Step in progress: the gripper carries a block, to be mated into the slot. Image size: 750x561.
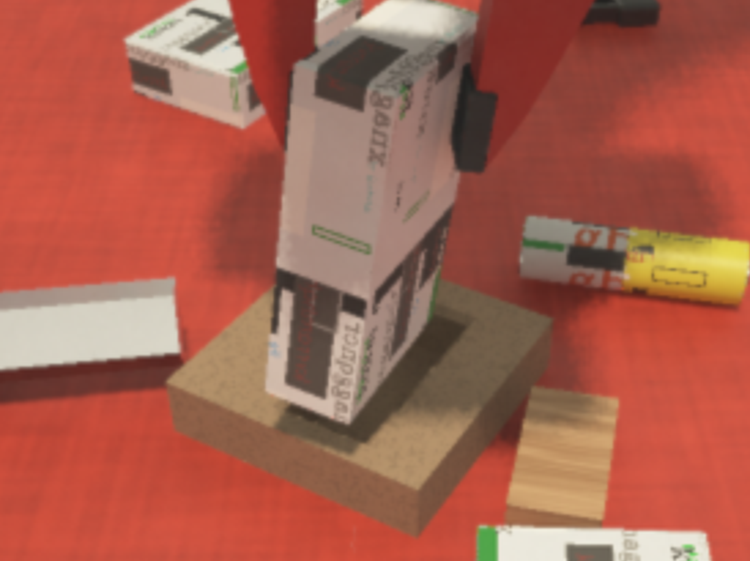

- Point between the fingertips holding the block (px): (383, 147)
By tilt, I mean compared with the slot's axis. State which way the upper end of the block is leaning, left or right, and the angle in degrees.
Right, 8.2 degrees
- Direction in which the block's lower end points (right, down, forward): [-0.17, 0.78, 0.61]
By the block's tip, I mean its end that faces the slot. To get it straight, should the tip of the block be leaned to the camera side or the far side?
Lean it 3.0° to the far side.
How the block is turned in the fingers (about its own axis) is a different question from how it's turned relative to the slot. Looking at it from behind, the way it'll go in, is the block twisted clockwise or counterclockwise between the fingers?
clockwise
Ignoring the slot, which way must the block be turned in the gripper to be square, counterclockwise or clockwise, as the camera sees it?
It must be turned counterclockwise in the gripper.
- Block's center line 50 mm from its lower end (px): (380, 169)
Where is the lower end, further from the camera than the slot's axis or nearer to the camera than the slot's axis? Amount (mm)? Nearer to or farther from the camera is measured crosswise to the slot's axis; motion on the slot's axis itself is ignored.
Nearer, 12.0 mm
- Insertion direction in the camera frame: [-0.03, 0.75, 0.67]
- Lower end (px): (353, 354)
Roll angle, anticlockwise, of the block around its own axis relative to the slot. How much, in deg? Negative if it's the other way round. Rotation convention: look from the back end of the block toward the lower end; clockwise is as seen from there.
7.1
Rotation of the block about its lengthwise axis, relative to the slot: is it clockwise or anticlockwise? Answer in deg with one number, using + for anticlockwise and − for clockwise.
7.1
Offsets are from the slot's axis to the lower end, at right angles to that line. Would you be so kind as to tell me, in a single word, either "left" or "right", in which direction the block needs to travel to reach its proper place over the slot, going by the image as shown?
right
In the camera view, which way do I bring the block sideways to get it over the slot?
To the right
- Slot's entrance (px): (380, 360)
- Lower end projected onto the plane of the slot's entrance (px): (354, 392)
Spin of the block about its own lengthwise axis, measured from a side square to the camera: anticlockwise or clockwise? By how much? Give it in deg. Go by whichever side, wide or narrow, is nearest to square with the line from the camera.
Clockwise, 20.3 degrees
